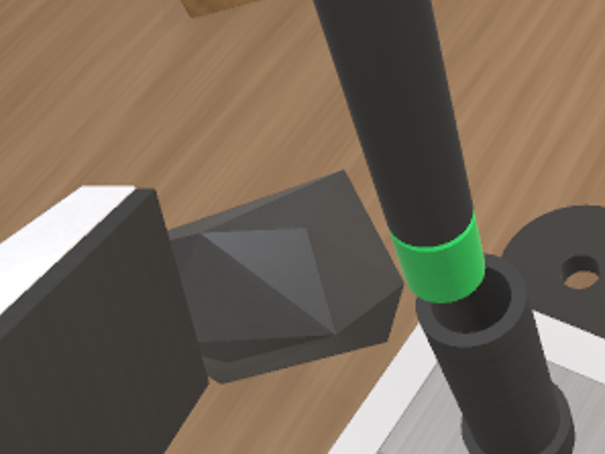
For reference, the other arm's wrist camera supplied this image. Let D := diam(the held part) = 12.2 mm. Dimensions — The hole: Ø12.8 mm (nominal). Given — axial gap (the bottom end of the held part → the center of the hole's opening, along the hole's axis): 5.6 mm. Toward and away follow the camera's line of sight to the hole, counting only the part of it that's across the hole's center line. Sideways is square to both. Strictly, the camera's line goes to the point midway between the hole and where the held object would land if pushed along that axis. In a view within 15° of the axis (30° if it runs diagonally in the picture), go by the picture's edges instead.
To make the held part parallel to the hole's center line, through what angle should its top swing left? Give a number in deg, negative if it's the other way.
4

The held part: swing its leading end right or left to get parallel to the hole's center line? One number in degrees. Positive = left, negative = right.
-4

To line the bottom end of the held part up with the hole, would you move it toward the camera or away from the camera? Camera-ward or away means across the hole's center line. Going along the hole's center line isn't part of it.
toward

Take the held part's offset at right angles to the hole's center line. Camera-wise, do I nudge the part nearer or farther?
nearer

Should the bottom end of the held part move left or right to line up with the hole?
right

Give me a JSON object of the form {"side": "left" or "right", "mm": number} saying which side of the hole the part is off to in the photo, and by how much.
{"side": "left", "mm": 2.2}
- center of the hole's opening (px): (471, 298)
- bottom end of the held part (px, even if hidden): (446, 273)
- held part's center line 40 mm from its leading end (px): (393, 77)
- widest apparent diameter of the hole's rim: 82 px
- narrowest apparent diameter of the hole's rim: 66 px
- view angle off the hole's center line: 35°
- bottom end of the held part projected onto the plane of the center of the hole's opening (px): (453, 293)
